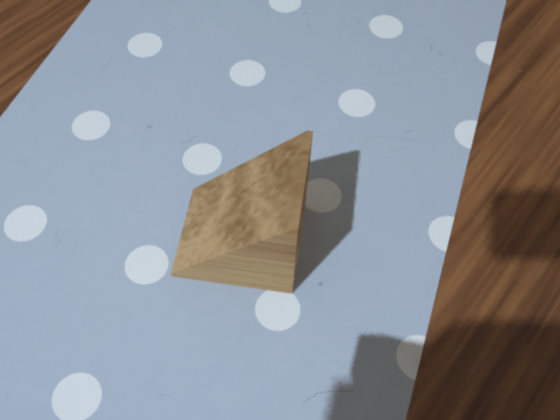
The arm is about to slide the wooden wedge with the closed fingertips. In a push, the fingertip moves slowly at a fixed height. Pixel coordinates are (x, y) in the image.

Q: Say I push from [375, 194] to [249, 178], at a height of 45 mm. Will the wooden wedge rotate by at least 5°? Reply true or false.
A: false
